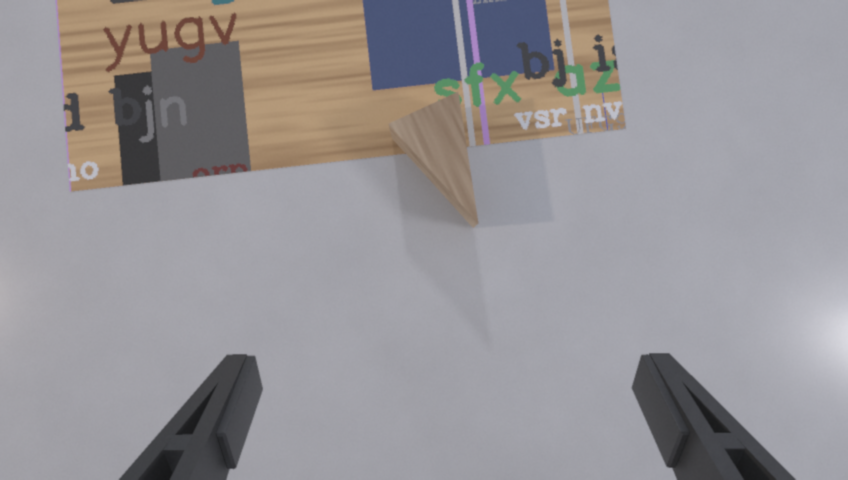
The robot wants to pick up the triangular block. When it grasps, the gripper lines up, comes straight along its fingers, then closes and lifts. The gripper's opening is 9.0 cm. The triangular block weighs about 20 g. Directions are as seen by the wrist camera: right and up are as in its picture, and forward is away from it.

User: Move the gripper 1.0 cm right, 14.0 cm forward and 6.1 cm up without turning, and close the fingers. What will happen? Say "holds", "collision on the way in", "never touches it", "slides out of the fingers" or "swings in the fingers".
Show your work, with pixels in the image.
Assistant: Open fingertips: (365, 182) and (542, 182)
Their height above the table: 1.5 cm
Way in: clear.
The fingers overlap it by 1.9 cm from their tips.
Width at the pads: 2.1 cm
Once gripped, the pads press on it about 15° from head-on.
Weight: about 20 g
Center of mass: (440, 152)
The pads can hold that.
Answer: holds

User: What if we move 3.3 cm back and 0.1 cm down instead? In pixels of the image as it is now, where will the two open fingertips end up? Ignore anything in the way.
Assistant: (201, 425) and (710, 423)

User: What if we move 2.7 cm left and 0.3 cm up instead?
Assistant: (145, 357) and (521, 356)

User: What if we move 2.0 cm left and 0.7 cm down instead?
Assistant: (177, 400) and (552, 399)

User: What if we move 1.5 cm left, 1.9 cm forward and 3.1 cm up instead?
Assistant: (228, 242) and (554, 241)
